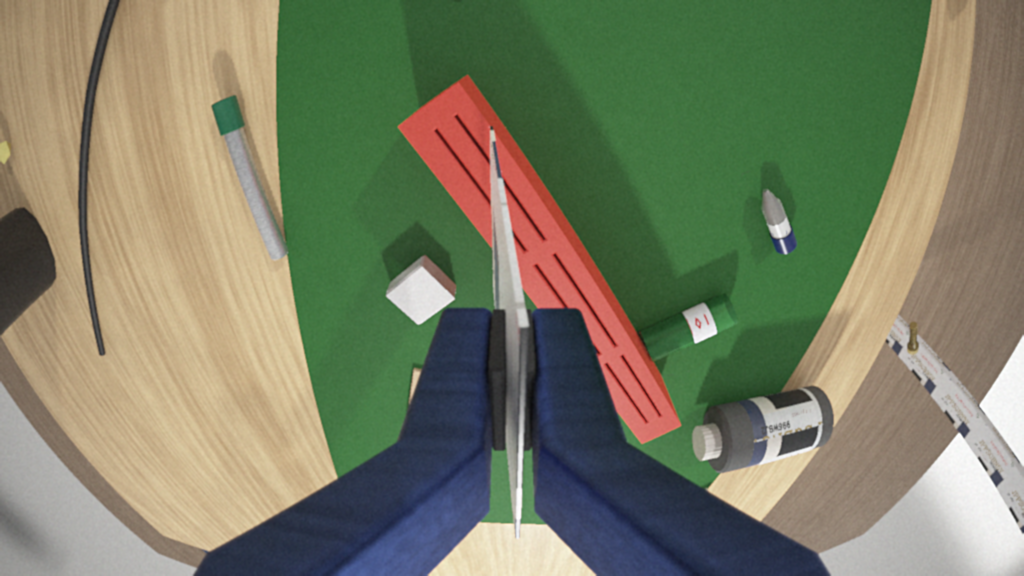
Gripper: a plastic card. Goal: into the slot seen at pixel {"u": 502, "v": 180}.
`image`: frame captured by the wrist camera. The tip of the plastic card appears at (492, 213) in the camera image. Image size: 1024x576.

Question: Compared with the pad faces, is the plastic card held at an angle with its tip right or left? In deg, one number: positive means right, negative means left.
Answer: -5

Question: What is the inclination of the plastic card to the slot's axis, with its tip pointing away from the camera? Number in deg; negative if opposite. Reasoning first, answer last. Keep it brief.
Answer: If it were straight, the plastic card would be seen about 22° from end-on
It's seen about 25° from end-on
Its tail end leans 25 - 22 = 3° away from the camera, so its tip points towards the camera
=> -3

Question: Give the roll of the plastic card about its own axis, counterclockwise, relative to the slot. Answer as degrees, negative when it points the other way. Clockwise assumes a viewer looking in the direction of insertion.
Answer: -33

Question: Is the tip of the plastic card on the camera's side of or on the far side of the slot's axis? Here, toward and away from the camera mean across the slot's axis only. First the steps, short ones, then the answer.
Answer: Tip at (492, 213), slot at (502, 180)
Gap along the axis ≈ 17.5 mm
Pushed straight in, it lands at (493, 193)
Its miss has a component of 13.1 px away from the camera
Scale that way ≈ 2.77 px/mm
Offset = 13.1 / 2.77 = 4.7 mm
=> far side

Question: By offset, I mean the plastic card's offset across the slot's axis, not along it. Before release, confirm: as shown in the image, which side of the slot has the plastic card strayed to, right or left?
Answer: Left

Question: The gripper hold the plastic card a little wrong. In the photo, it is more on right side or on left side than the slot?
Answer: Left side

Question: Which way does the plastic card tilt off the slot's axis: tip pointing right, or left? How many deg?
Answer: left, 3°

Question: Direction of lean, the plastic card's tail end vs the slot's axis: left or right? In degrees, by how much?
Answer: right, 3°
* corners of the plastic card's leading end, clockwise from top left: (489, 130), (493, 130), (495, 283), (493, 283)
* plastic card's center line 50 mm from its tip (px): (503, 315)
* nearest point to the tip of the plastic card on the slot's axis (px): (503, 198)
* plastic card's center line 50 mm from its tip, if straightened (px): (490, 308)
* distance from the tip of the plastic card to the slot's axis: 5.6 mm
